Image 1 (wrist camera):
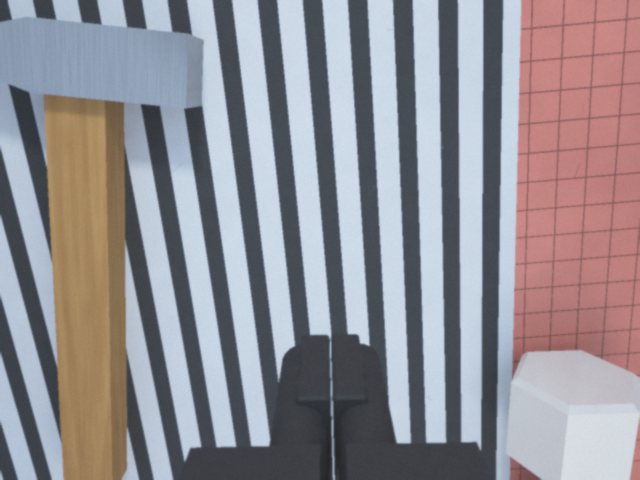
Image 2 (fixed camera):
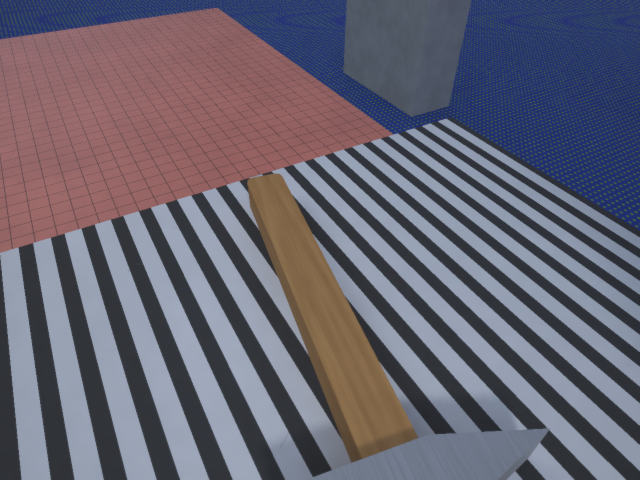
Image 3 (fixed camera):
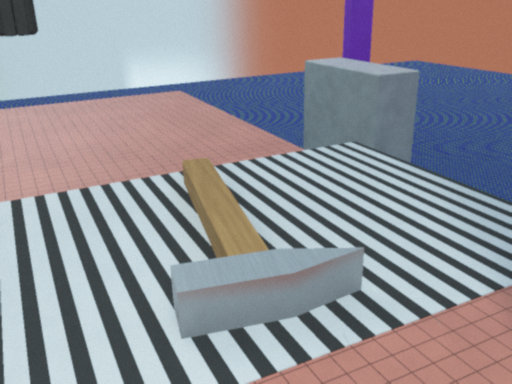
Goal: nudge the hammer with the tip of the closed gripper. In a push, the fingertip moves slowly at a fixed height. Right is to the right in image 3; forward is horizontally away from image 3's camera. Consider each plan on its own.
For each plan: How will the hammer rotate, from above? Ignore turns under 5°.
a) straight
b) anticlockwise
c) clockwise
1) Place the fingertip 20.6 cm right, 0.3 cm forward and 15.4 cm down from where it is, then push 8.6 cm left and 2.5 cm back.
c
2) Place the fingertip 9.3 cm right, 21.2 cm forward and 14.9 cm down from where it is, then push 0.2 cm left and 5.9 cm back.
a
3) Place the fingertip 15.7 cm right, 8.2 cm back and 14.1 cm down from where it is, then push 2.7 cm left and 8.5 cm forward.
b
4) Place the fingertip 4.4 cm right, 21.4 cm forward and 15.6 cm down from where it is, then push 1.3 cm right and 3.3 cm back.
a
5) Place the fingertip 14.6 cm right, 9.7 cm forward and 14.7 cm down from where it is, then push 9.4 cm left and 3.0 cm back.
b
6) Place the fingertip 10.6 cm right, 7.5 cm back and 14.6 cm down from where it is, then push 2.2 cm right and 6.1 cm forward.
a
